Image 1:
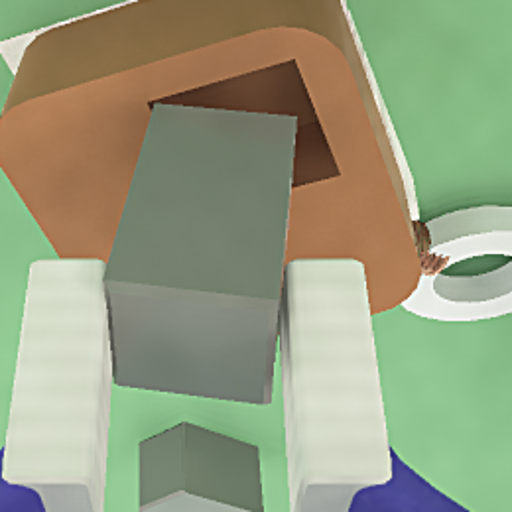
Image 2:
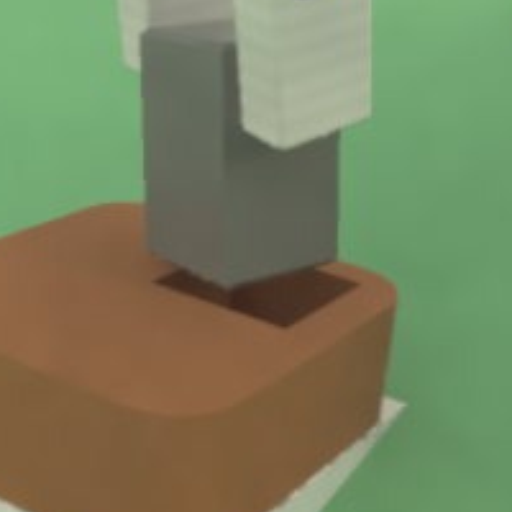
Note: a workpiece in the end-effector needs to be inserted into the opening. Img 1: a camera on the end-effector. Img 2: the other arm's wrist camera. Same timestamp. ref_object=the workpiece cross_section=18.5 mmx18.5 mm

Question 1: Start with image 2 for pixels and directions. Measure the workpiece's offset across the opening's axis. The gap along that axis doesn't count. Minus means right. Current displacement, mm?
2.7 mm
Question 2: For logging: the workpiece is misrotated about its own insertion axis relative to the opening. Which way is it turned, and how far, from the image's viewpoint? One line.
clockwise 21 degrees
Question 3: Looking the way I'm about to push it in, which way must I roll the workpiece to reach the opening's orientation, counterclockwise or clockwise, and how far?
Counterclockwise, 21°.
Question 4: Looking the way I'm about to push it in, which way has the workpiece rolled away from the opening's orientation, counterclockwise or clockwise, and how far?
Clockwise, 21°.
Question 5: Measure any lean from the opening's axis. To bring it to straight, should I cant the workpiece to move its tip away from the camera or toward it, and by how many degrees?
Tip away from the camera, 3°
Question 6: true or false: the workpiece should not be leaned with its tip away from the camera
false
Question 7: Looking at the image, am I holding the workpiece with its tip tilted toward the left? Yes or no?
No
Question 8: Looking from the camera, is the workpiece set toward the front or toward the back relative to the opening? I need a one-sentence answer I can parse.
It is set toward the back.
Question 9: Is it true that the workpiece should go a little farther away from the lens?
No
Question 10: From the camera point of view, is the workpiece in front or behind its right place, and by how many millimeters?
Behind, 1.4 mm
